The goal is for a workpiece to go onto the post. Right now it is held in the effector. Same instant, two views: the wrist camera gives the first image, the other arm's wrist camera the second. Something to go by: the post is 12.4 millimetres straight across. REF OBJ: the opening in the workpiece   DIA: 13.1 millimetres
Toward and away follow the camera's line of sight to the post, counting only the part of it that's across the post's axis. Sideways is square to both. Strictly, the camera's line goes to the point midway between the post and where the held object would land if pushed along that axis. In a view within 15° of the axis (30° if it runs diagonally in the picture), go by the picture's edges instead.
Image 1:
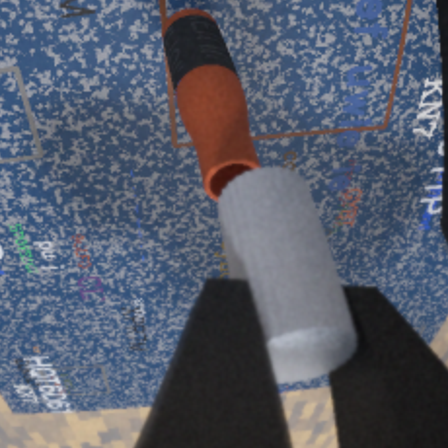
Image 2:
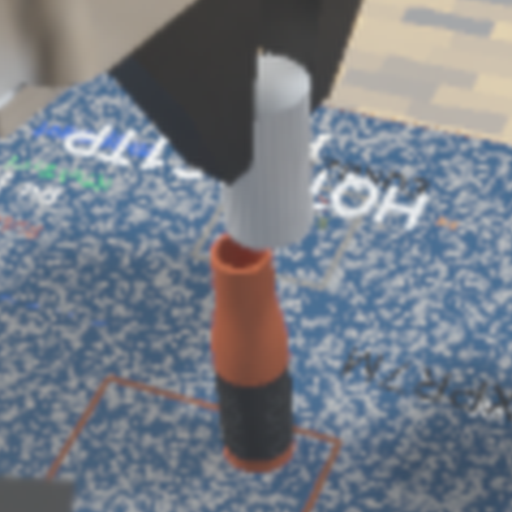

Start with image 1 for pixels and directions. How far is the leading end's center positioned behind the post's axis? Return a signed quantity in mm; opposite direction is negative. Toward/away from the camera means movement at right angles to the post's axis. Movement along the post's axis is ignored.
-6.7
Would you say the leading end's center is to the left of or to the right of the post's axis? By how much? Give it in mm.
4.5 mm right
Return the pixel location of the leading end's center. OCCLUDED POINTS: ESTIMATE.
(263, 201)
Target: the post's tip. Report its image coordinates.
(233, 182)
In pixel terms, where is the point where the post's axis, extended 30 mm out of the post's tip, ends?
(263, 308)
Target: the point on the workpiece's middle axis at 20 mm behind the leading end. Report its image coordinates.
(287, 295)
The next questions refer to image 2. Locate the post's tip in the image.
(241, 250)
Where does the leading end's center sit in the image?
(269, 218)
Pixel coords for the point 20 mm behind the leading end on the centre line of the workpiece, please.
(263, 134)
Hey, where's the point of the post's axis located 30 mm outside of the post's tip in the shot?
(230, 130)
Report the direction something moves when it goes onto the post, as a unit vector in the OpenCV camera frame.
[0.08, 0.65, 0.76]
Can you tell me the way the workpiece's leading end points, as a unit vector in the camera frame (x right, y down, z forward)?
[0.07, 0.65, 0.75]
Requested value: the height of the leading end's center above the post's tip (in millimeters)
13.0
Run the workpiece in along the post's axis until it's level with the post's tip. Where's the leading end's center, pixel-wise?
(272, 268)
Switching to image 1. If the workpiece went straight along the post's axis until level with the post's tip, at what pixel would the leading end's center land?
(248, 152)
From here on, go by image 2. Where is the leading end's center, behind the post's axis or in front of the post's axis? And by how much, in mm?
5.7 mm in front
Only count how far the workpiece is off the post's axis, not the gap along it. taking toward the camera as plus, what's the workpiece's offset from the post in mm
+5.7 mm
